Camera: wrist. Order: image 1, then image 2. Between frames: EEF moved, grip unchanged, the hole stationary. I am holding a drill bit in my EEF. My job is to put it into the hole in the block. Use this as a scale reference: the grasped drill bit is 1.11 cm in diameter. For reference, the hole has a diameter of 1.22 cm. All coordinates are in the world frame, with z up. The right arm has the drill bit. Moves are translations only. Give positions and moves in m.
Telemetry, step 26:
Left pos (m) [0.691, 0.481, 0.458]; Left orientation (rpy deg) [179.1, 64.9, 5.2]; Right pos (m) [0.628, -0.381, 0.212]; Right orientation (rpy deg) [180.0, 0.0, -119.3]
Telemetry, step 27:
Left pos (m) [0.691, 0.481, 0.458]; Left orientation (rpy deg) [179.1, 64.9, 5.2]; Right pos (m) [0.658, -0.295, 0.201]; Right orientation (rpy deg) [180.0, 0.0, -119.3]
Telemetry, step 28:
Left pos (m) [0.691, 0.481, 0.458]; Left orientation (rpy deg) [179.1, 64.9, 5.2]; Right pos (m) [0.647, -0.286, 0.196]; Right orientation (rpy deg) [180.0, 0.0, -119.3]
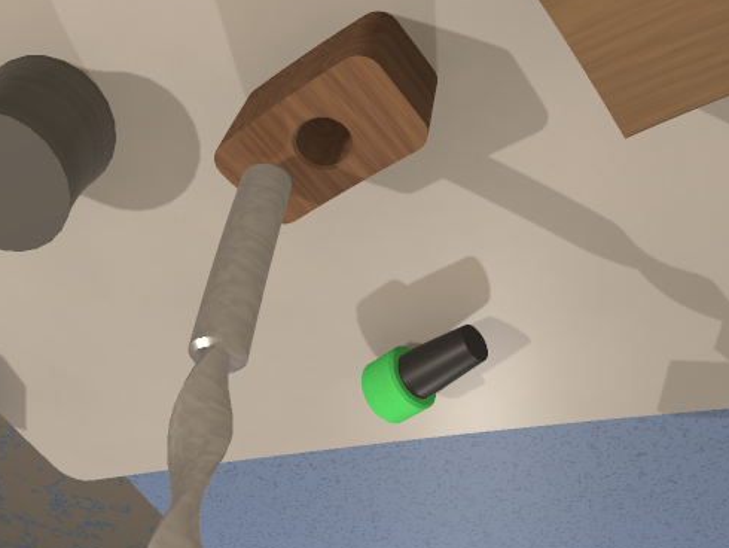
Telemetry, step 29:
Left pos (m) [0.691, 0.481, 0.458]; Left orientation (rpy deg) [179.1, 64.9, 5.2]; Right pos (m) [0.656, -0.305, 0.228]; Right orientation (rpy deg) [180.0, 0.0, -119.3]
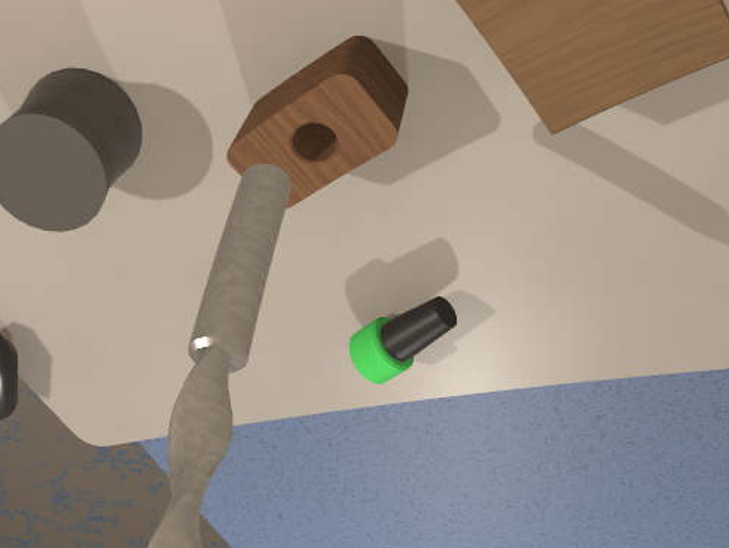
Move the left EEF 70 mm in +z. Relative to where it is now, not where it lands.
[0.000, 0.000, 0.070]
